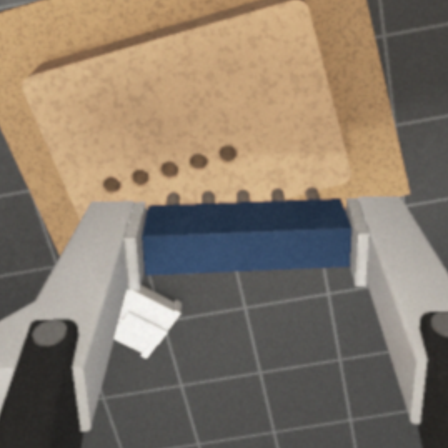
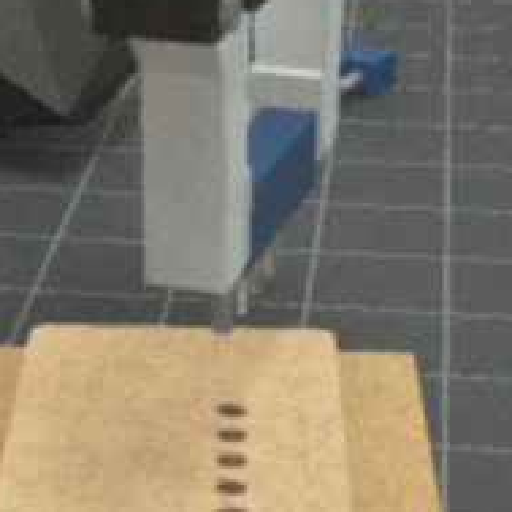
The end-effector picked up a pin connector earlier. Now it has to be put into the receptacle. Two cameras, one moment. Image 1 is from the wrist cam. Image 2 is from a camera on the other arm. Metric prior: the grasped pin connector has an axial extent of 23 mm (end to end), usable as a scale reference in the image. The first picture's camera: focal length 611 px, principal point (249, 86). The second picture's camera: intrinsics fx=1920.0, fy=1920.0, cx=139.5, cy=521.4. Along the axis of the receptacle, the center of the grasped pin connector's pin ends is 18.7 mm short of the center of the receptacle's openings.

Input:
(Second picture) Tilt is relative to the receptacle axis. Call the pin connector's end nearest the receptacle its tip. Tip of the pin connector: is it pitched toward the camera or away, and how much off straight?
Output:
Toward, 2°

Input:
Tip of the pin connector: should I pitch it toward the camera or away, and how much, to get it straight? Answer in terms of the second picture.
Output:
Away, 2°

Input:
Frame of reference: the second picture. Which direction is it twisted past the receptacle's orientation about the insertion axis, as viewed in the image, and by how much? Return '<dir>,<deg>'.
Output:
clockwise,16

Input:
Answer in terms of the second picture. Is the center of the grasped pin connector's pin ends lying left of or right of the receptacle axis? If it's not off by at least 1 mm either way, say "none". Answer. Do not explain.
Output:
right

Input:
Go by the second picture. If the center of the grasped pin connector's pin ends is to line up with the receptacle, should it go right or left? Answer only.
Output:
left

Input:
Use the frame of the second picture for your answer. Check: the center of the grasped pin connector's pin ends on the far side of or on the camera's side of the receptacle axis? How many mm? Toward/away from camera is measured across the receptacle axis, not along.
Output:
far side, 19.2 mm

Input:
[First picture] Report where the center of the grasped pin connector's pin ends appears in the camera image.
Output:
(243, 195)

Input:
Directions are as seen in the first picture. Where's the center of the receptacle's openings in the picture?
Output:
(169, 170)

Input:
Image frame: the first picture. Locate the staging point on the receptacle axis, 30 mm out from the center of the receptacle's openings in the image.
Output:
(154, 234)

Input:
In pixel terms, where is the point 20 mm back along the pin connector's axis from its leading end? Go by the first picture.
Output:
(247, 244)

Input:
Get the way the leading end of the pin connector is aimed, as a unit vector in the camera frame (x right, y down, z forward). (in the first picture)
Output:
[-0.06, -0.33, 0.94]

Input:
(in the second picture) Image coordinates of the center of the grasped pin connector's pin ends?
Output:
(251, 291)

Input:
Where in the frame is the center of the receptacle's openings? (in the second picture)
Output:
(232, 458)

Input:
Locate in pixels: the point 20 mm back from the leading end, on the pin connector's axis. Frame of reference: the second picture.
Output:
(255, 165)

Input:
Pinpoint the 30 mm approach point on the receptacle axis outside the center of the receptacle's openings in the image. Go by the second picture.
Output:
(236, 273)

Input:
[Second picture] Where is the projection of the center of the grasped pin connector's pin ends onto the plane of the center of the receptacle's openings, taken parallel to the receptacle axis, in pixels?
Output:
(247, 400)

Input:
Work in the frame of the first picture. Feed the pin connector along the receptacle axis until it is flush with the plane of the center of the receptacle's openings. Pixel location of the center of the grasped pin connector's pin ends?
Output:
(242, 159)
